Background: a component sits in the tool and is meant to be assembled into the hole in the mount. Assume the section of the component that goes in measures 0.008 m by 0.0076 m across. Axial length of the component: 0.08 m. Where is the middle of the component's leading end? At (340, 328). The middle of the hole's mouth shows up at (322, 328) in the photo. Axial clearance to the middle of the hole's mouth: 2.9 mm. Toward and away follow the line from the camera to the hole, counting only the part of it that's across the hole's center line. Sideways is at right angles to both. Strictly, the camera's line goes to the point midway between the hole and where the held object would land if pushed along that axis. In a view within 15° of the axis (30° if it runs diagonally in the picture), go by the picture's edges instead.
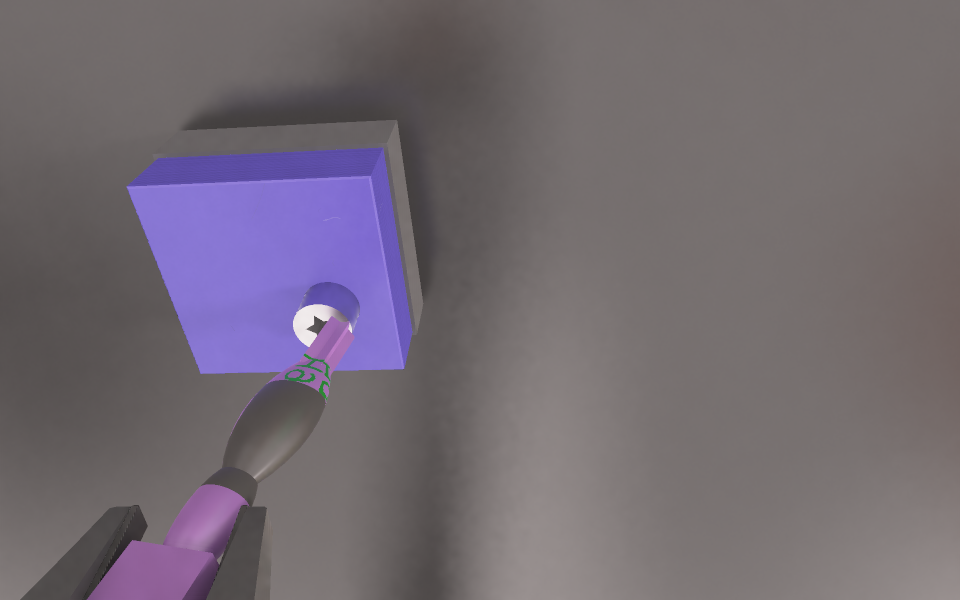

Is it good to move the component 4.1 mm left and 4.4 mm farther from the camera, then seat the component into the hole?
No. Swing the component's back end 10° right and 6° closer to the camera, pivoting on its leading end. Roll it 4° clockwise, as seen from its back end. Then make that move, and guide it straight in.
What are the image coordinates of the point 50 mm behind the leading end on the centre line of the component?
(234, 484)
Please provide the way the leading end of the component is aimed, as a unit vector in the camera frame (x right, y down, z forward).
[0.25, -0.58, 0.78]
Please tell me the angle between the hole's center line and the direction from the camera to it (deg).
40°
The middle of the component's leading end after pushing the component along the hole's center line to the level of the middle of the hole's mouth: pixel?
(342, 321)
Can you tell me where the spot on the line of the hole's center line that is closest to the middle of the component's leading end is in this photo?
(319, 335)
